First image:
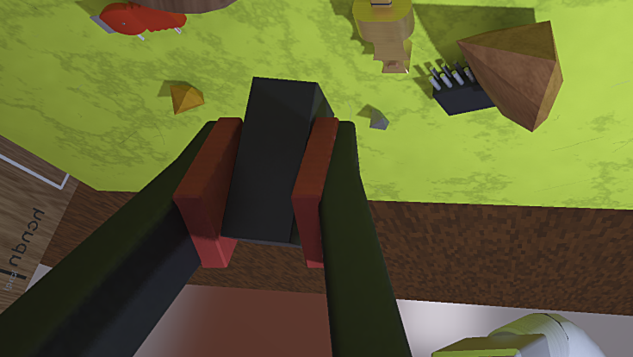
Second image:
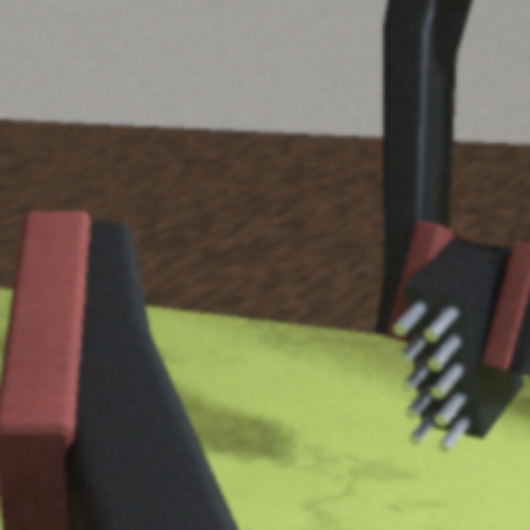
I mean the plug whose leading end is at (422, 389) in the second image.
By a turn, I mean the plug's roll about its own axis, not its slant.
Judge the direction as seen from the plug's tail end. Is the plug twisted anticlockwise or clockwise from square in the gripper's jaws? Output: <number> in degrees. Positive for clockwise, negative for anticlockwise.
6
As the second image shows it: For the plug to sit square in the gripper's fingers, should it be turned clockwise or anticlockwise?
clockwise
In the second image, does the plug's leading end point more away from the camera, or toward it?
toward
